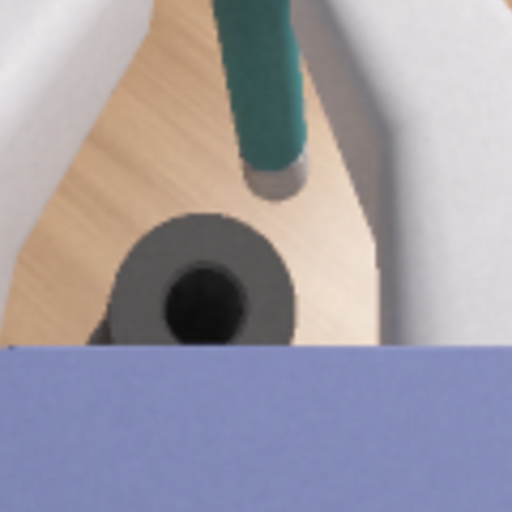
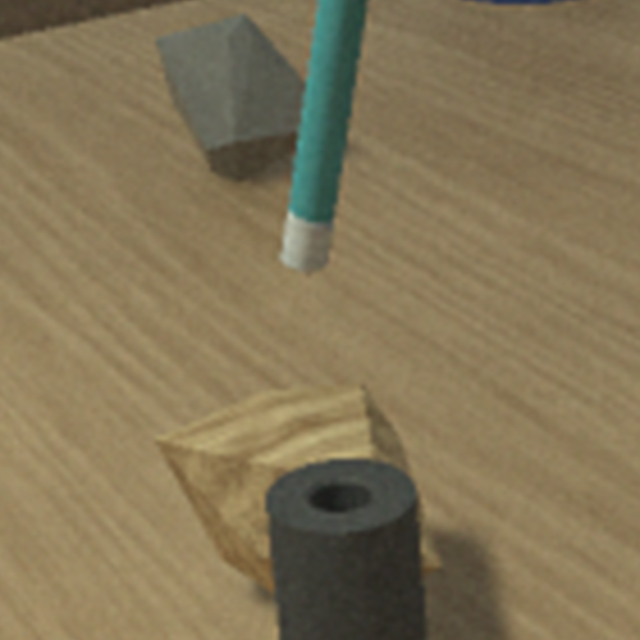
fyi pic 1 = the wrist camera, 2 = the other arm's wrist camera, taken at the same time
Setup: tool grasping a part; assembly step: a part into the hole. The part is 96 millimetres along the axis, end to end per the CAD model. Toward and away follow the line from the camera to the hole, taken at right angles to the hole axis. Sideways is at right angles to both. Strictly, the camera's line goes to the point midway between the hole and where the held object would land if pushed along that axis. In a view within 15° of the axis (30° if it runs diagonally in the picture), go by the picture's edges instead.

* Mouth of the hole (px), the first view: [204, 307]
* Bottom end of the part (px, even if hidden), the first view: [276, 172]
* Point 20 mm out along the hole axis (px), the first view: [227, 253]
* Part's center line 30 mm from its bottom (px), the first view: [259, 45]
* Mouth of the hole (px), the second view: [340, 494]
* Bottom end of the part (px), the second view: [304, 265]
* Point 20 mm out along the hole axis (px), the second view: [331, 385]
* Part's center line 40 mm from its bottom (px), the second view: [339, 30]
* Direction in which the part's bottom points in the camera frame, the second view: [-0.11, 0.89, 0.44]
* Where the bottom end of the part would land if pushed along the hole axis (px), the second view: [324, 496]
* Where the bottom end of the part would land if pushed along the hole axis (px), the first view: [221, 296]

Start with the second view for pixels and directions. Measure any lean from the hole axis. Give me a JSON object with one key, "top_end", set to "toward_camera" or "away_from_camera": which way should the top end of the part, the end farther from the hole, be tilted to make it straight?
{"top_end": "away_from_camera"}

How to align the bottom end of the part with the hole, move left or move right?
Right

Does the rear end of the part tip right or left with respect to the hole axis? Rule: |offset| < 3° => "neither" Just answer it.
Right

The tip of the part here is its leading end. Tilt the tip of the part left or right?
Right

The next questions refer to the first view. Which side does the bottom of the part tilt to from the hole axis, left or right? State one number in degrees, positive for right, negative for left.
12

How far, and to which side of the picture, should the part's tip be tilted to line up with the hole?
12° to the left
